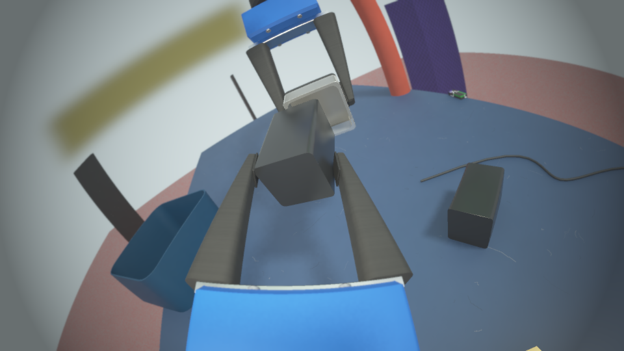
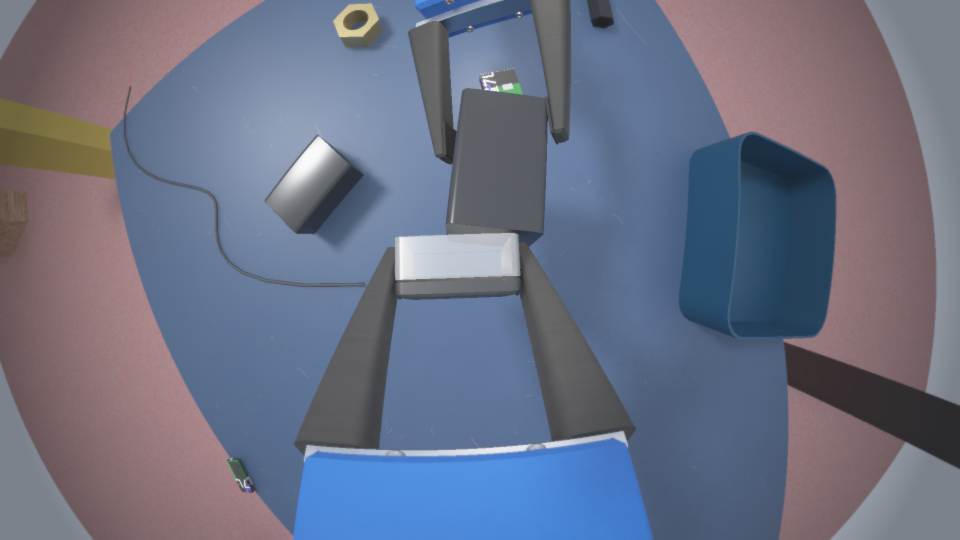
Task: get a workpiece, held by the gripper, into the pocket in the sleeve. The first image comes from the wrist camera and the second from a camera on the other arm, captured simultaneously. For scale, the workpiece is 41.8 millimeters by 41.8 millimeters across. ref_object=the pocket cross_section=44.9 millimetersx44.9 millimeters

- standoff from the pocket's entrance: 0.0032 m
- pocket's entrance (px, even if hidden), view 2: [456, 245]
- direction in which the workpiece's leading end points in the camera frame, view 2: [-0.09, 0.99, -0.11]

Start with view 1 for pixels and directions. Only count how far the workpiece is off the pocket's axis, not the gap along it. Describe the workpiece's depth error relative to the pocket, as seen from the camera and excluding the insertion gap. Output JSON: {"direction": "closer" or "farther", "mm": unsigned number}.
{"direction": "farther", "mm": 6.2}

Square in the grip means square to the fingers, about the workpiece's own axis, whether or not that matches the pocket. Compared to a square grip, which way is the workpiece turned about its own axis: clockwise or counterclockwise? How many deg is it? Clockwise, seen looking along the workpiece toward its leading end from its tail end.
26 degrees counterclockwise
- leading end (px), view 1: [304, 125]
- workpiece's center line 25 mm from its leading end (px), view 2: [495, 187]

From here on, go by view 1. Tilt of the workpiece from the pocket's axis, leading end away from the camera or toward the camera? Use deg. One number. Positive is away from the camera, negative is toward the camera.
-3

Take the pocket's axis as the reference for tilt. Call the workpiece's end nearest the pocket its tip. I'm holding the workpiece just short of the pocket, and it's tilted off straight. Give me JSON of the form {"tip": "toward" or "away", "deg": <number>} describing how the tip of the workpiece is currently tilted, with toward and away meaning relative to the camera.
{"tip": "toward", "deg": 3}
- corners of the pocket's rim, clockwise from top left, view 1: [285, 104], [336, 84], [353, 127], [307, 144]
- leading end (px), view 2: [491, 237]
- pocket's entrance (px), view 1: [321, 116]
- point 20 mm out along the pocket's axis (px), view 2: [455, 203]
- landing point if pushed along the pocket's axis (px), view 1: [304, 123]
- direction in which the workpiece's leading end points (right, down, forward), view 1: [0.07, -0.72, 0.69]
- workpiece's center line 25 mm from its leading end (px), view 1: [301, 143]
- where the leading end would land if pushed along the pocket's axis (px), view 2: [491, 244]

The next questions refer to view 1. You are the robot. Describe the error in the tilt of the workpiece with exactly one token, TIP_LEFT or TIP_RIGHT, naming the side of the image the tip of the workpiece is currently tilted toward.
TIP_RIGHT

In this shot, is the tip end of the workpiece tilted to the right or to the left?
It's tilted to the right.
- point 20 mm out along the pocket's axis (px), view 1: [322, 127]
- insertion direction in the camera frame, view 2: [0.04, 0.99, -0.10]

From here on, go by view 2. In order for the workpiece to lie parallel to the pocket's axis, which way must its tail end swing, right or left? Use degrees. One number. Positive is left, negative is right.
7

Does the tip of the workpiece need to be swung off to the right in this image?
Yes.

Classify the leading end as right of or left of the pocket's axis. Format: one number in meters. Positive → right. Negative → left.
0.0160

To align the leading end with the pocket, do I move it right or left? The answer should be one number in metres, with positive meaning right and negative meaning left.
-0.0160
